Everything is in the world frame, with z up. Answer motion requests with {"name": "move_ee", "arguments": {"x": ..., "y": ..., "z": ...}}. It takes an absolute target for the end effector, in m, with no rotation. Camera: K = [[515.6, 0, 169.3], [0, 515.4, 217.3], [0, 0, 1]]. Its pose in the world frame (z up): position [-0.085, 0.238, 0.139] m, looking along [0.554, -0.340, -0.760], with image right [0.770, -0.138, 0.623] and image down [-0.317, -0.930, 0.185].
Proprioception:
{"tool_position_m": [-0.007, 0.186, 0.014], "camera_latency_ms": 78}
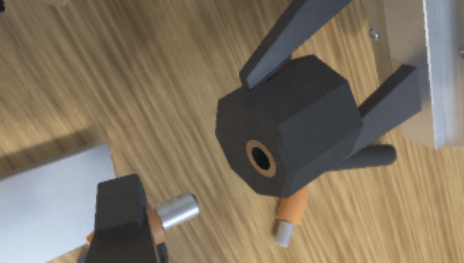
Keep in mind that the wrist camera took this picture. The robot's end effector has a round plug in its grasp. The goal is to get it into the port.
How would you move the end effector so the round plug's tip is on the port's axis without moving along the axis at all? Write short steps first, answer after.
Now at [-0.007, 0.186, 0.014]
Move by [0.001, -0.001, -0.002]
x: -0.007 + 0.001 = -0.006
y: 0.186 - 0.001 = 0.185
z: 0.014 - 0.002 = 0.012
=> {"name": "move_ee", "arguments": {"x": -0.006, "y": 0.185, "z": 0.012}}
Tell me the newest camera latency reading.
78 ms
